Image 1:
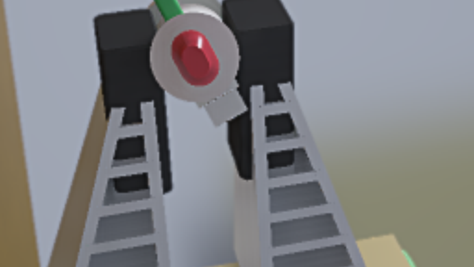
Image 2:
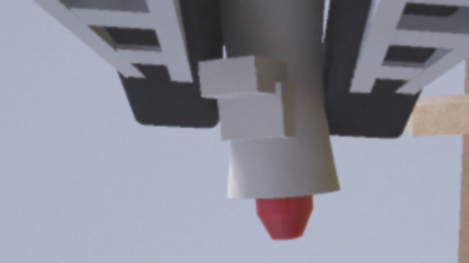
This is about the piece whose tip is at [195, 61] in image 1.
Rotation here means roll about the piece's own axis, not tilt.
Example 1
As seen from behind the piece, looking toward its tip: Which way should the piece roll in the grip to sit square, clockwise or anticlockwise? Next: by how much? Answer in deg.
anticlockwise, 22.0°
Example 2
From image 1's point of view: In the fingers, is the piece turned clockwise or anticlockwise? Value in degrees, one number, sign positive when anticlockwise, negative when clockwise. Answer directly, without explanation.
22.0
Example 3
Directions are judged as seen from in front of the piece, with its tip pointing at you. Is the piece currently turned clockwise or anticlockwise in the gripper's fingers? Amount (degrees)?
anticlockwise, 22.0°
